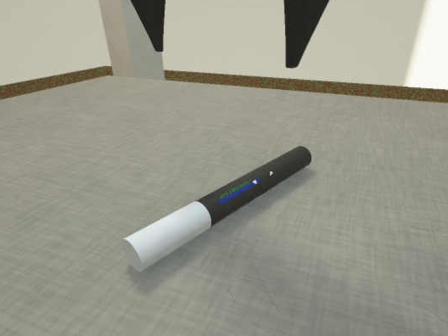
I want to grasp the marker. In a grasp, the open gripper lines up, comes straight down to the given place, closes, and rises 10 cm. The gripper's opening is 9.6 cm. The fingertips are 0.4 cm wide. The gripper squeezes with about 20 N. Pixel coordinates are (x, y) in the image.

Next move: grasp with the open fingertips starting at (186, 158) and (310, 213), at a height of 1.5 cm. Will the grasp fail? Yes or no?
Yes
